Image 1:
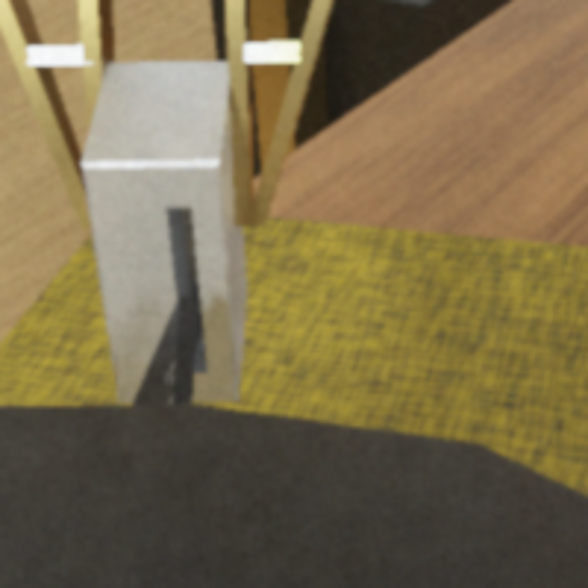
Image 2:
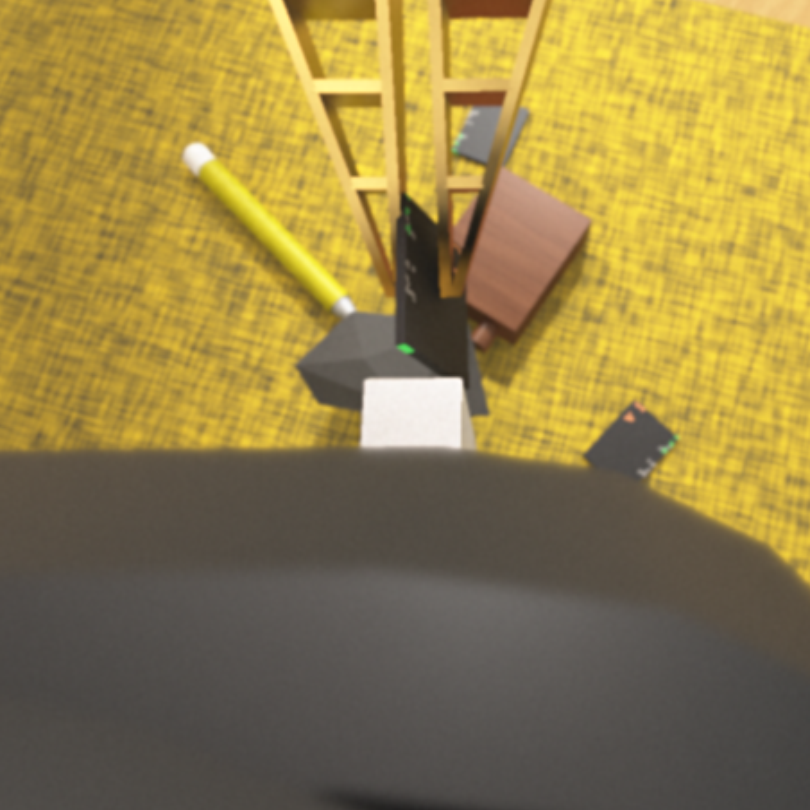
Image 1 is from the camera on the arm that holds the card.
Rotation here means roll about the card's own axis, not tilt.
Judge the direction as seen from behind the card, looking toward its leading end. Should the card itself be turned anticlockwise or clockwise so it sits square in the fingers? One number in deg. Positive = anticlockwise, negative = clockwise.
24

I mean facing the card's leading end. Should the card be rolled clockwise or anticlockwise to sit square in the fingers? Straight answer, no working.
clockwise

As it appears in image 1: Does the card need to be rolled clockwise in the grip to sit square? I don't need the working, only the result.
no
